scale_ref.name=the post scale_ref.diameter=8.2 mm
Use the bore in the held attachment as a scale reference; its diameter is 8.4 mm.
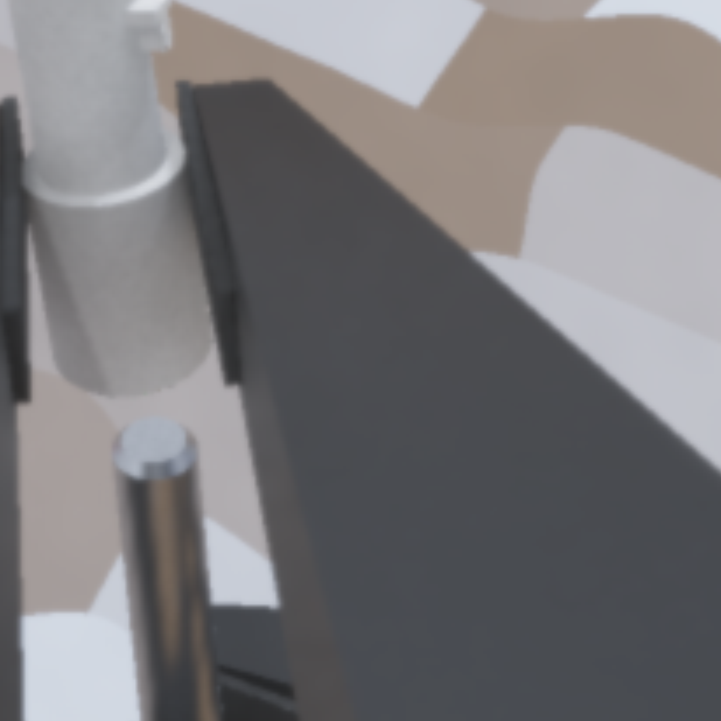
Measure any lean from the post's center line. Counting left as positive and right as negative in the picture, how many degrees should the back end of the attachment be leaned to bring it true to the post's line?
-3.2°
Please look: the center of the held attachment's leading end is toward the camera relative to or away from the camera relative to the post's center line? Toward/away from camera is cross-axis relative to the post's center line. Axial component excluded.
Toward
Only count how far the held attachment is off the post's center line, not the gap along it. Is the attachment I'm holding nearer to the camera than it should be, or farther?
It's nearer than it should be.
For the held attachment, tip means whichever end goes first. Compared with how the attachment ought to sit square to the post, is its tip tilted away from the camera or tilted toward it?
Toward it
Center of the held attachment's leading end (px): (132, 346)
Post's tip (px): (153, 439)
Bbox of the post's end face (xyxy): [121, 417, 186, 462]
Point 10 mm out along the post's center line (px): (144, 349)
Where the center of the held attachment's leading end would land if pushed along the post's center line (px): (147, 494)
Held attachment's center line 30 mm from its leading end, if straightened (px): (101, 36)
